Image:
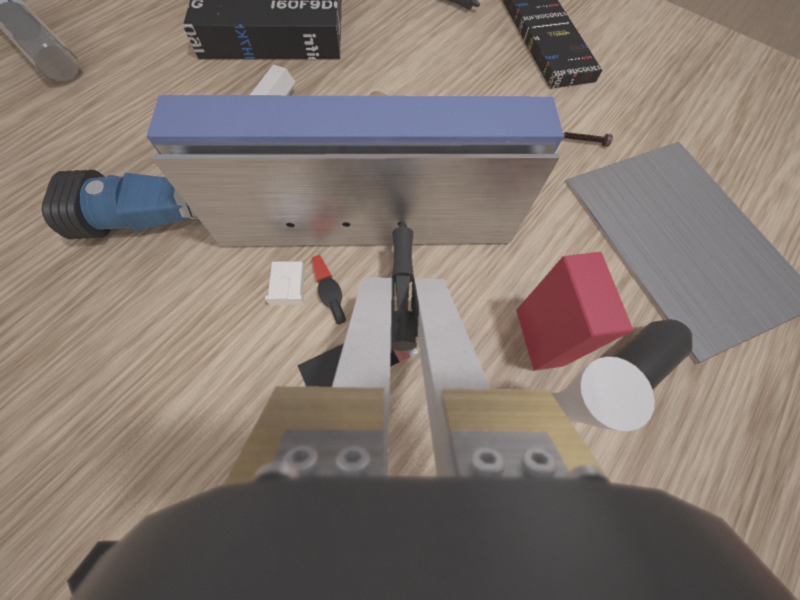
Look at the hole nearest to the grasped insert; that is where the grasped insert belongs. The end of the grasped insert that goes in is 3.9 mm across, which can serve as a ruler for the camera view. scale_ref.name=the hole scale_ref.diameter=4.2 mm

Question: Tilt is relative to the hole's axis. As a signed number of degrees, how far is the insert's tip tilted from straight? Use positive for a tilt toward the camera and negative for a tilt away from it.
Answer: -4°
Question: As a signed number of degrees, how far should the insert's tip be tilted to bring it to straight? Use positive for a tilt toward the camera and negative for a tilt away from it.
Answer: +4°
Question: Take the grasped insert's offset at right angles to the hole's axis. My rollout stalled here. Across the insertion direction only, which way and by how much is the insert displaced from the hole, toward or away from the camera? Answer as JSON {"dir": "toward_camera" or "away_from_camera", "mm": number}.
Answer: {"dir": "toward_camera", "mm": 1.4}
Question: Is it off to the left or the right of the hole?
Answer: right
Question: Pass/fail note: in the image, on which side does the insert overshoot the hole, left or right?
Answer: Right
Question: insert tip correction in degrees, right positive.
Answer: -2
